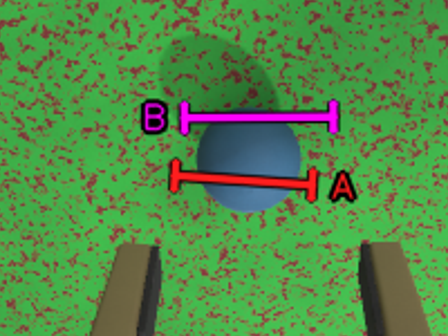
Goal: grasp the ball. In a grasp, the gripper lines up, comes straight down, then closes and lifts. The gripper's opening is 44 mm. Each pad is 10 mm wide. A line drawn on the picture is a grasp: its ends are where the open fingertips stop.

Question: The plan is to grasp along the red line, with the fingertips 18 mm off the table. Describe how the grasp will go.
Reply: It's held firmly, and lifts cleanly.
